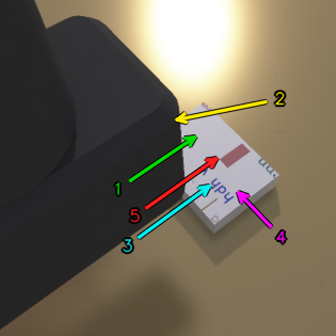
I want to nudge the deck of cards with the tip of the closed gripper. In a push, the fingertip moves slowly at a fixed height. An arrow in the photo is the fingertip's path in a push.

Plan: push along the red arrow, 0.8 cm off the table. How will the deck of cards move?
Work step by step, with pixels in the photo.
The push goes from (146, 207) to (216, 158).
In the photo, it goes mostly right.
The center of mass is at (208, 164).
The push's line passes through the center of mass.
Pushing right, through the center of mass, slides it with almost no turn.
Answer: It slides along with almost no turn.
